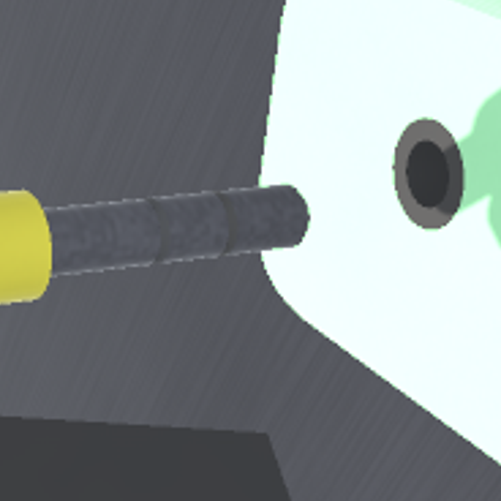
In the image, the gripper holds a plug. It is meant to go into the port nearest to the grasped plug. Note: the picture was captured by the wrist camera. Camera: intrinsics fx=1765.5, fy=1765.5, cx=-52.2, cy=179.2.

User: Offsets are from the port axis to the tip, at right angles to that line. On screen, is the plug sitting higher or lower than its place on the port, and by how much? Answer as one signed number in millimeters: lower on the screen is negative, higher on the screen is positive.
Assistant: -3.0 mm
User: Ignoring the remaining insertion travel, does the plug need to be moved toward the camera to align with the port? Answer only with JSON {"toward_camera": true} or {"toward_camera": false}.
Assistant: {"toward_camera": true}
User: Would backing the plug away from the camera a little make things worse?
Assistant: Yes
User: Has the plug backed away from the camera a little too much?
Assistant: Yes
